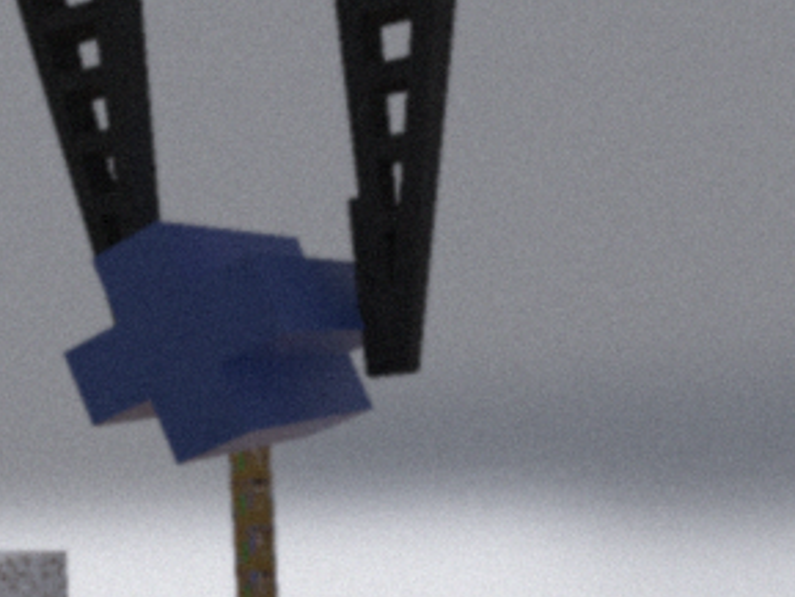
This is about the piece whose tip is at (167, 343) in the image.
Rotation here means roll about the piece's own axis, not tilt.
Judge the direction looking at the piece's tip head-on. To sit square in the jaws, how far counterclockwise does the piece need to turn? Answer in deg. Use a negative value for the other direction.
-19

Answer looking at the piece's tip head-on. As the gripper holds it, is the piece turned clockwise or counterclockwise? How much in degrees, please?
Counterclockwise, 19 degrees

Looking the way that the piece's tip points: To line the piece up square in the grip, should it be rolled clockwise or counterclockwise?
Counterclockwise
